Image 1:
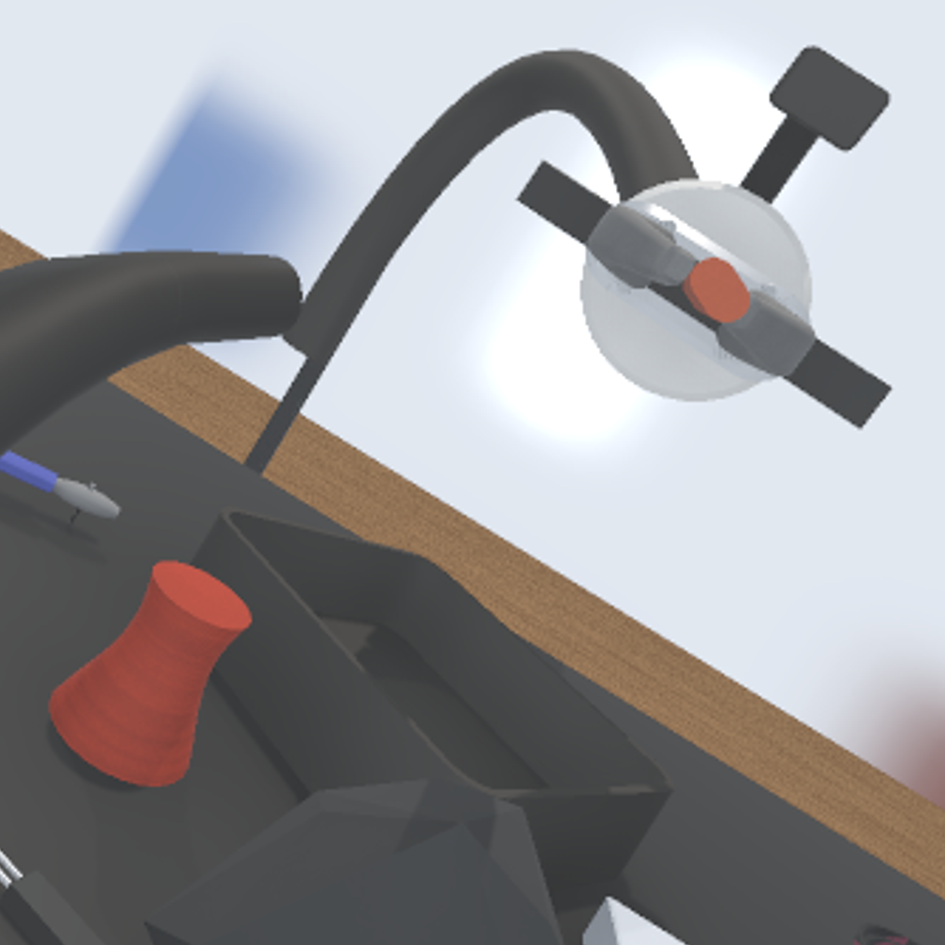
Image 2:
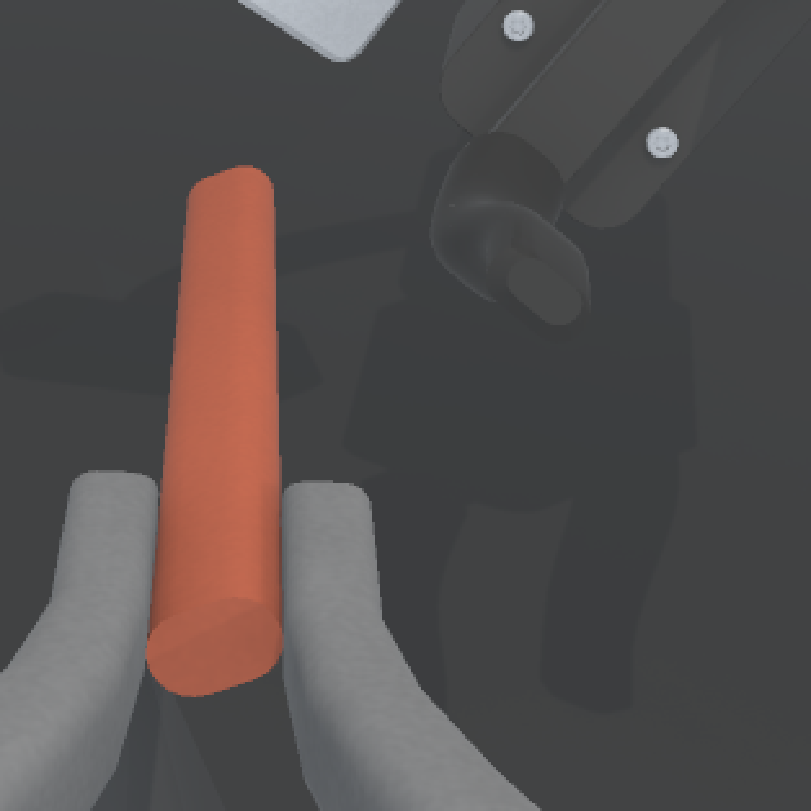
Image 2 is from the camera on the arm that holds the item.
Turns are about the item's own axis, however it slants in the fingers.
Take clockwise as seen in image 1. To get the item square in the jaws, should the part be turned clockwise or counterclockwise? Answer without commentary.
counterclockwise
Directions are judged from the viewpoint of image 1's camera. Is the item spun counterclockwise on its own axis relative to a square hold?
no
